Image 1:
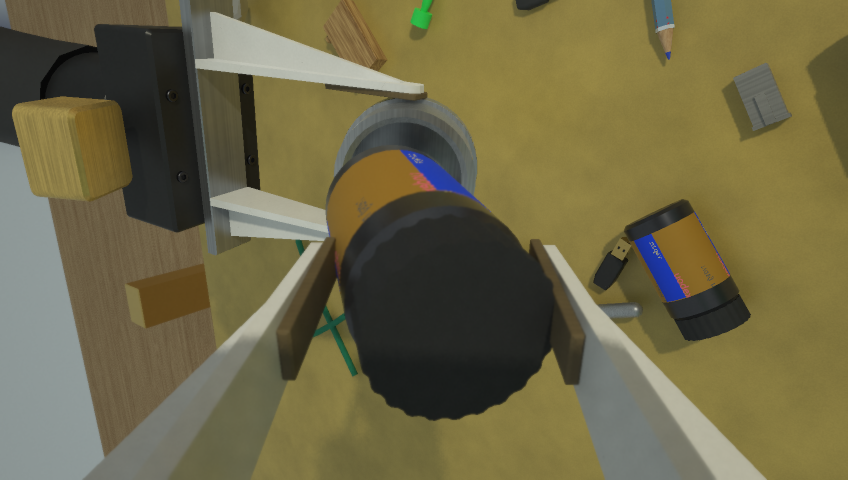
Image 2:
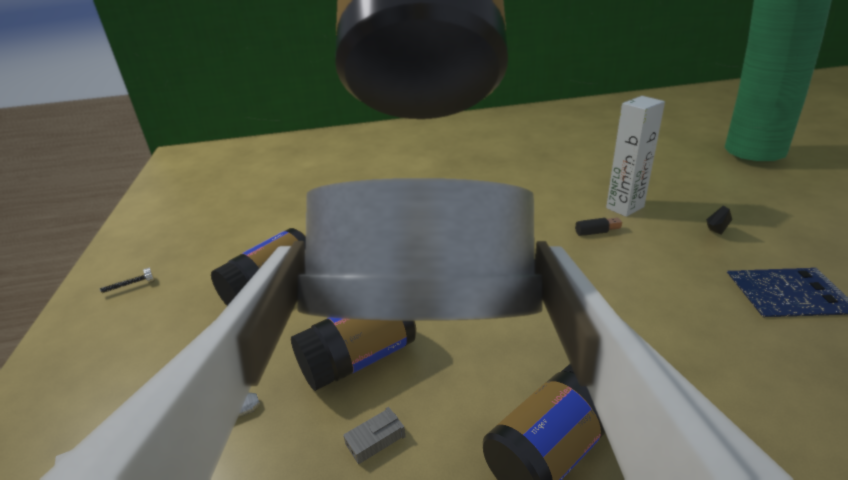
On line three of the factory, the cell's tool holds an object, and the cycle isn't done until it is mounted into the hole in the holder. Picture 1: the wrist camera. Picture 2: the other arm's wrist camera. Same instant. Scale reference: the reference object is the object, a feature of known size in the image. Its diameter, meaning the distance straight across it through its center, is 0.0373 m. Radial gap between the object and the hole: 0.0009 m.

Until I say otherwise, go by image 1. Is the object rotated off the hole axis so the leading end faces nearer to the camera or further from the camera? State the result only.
further
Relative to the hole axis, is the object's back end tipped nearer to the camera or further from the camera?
nearer
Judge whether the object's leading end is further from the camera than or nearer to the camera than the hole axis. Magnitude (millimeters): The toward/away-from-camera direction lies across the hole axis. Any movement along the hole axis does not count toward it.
further, 1.0 mm
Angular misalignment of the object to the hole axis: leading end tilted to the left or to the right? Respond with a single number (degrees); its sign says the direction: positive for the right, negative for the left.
-15
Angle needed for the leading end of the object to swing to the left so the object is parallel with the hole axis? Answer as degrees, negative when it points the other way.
-15
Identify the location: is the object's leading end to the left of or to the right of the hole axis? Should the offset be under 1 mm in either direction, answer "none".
left
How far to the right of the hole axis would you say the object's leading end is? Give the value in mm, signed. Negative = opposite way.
-2.1
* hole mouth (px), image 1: (404, 181)
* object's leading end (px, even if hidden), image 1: (389, 206)
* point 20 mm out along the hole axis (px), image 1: (399, 199)
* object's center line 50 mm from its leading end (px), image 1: (432, 282)
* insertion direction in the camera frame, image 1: [0.05, -0.38, 0.92]
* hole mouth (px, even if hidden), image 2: (420, 198)
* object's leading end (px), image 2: (422, 76)
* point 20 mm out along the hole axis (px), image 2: (420, 108)
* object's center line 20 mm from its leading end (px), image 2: (420, 4)
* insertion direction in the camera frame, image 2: [0.00, 1.00, -0.06]
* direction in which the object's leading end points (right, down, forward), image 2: [0.02, 0.94, -0.34]
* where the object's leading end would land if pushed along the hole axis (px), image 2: (422, 196)
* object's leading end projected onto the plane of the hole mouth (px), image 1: (397, 181)
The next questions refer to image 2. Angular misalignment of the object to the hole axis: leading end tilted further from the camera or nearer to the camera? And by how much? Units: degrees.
nearer, 16 degrees
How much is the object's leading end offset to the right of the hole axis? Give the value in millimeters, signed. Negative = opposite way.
0.4
